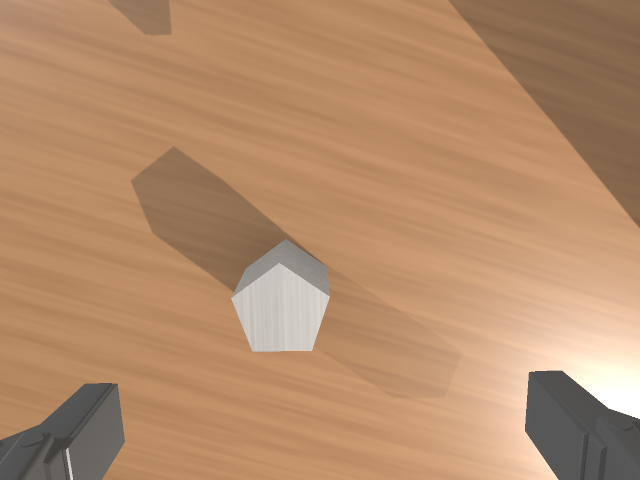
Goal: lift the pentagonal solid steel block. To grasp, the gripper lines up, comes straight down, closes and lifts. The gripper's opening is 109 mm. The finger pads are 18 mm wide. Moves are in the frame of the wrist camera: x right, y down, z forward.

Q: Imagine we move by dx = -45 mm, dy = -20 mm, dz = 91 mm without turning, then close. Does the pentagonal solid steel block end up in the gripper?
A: Yes
